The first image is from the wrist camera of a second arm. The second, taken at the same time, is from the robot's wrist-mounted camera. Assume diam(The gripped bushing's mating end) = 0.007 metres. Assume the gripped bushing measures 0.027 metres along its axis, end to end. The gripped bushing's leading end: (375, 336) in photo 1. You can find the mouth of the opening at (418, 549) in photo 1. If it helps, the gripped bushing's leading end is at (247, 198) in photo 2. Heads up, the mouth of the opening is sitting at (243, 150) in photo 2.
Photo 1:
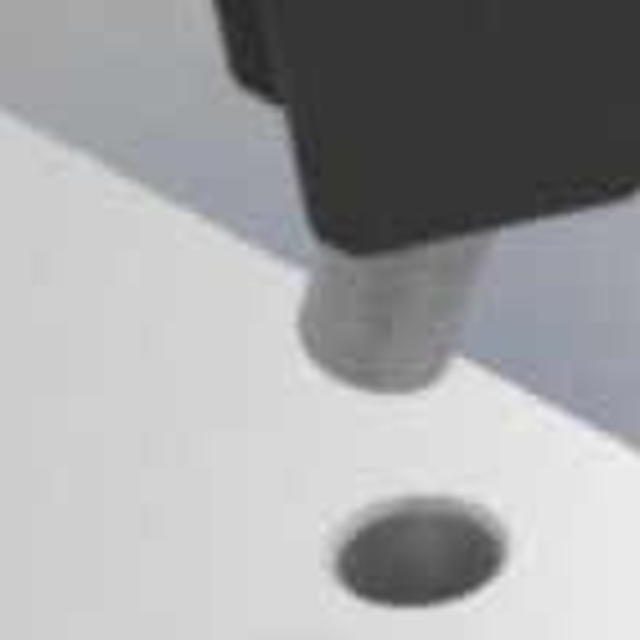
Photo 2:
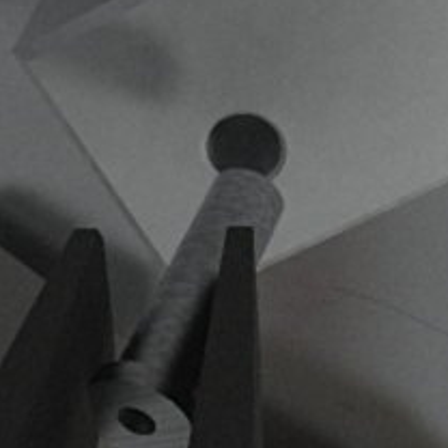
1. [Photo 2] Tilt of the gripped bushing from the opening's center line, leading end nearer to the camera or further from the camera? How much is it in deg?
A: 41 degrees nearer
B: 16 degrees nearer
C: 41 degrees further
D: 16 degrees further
B

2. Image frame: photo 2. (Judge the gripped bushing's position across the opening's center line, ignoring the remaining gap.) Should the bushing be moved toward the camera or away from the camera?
away from the camera

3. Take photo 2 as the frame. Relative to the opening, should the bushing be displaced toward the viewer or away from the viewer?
Away from the viewer

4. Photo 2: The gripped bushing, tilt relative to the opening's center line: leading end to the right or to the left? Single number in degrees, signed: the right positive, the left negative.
14

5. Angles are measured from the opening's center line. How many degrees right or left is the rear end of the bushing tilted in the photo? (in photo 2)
14° left.
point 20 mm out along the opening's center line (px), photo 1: (378, 169)
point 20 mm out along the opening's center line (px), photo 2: (228, 253)
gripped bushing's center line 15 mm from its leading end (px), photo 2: (189, 314)
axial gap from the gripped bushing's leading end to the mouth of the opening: 11.1 mm
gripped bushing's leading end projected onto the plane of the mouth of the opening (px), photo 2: (254, 144)
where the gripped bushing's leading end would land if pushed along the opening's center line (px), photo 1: (397, 539)

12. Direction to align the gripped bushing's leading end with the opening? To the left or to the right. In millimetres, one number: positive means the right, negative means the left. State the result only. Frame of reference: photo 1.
0.9

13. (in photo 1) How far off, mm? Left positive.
0.9 mm
